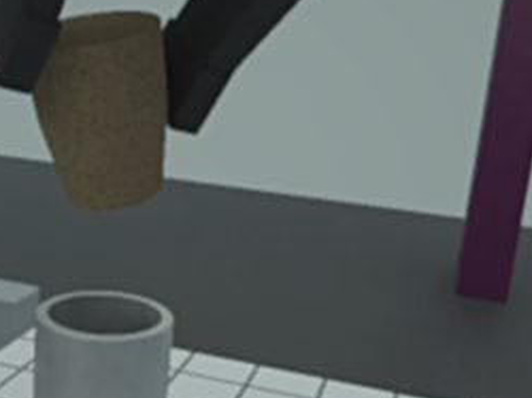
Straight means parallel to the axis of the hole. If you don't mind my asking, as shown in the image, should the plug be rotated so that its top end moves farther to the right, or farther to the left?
Its top end should move 11° farther to the right.
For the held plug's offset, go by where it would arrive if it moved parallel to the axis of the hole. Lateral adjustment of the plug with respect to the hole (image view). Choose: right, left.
Left
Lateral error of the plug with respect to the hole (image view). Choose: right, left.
Right
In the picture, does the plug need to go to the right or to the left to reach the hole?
It needs to go to the left.
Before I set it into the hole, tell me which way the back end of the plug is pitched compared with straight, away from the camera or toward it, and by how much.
Toward the camera by 11°
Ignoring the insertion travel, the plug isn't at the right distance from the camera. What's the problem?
It's too close to the camera.
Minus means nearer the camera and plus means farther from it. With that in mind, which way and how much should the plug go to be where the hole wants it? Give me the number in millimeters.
+10.3 mm
